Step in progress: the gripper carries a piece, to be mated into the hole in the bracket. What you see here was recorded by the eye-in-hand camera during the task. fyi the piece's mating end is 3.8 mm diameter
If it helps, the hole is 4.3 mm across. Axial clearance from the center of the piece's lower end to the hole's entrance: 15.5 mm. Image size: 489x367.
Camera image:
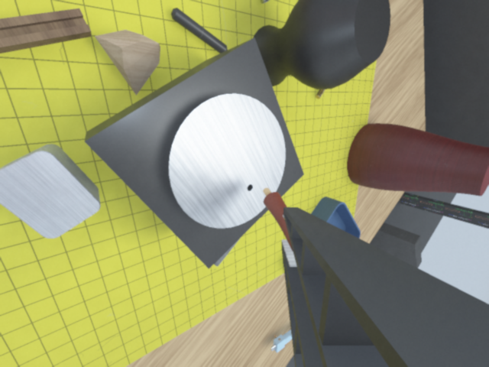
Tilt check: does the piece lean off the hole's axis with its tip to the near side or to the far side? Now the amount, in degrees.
3° to the far side
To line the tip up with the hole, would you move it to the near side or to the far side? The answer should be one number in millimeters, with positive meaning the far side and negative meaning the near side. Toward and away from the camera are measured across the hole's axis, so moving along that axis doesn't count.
1.5
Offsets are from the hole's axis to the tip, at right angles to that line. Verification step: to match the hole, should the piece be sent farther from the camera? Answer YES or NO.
YES
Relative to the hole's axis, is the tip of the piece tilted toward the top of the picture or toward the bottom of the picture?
up
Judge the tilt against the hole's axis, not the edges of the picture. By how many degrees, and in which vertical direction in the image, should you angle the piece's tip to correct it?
24° down
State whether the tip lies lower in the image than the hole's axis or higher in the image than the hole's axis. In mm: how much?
2.5 mm higher
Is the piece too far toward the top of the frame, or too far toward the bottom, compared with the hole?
Too far toward the top
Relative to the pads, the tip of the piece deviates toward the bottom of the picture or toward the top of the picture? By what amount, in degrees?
20° up
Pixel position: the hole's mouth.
[250, 187]
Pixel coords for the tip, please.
[265, 190]
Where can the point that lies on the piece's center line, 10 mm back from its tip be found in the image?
[273, 201]
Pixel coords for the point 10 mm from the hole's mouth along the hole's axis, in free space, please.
[259, 192]
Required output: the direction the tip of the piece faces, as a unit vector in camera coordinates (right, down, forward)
[-0.33, -0.58, 0.75]
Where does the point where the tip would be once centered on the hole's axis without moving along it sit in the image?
[265, 194]
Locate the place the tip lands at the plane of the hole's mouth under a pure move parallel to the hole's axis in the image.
[250, 183]
